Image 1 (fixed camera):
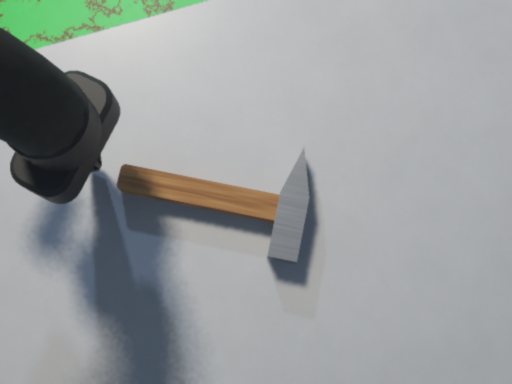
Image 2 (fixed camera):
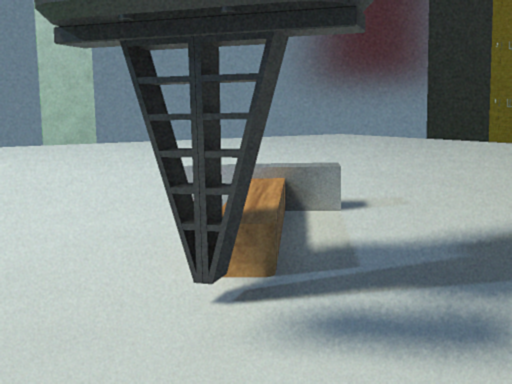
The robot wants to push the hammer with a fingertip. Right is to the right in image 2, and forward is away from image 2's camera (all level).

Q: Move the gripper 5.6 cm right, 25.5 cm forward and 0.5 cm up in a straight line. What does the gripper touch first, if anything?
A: The hammer
